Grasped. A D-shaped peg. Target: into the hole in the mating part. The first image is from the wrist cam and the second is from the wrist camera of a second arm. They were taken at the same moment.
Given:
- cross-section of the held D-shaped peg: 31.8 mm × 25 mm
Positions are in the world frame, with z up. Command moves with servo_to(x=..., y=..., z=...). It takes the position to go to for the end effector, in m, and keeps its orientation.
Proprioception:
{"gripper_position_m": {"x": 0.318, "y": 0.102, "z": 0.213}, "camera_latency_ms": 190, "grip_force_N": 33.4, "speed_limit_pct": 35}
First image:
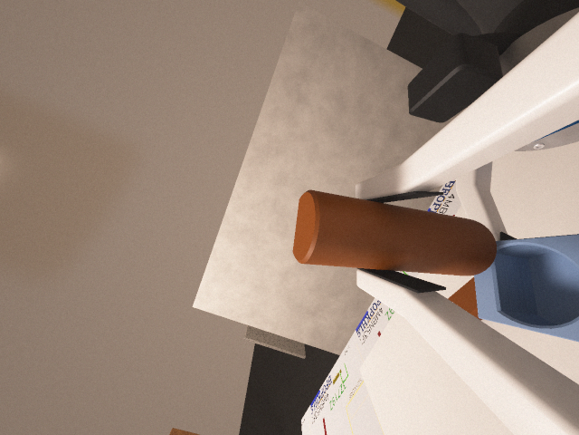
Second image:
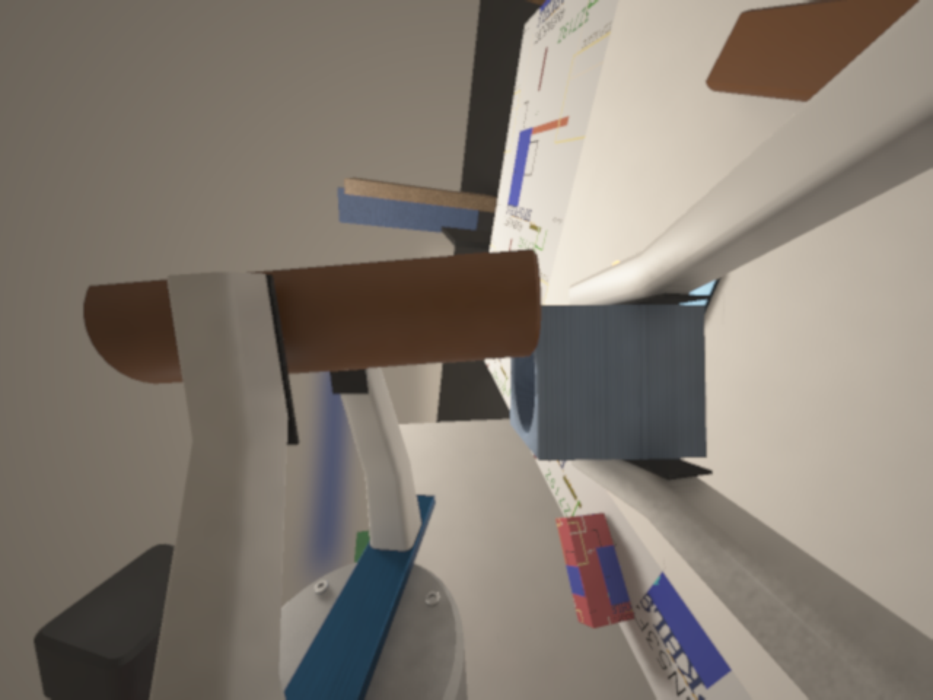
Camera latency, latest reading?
190 ms

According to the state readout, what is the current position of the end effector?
{"x": 0.318, "y": 0.102, "z": 0.213}
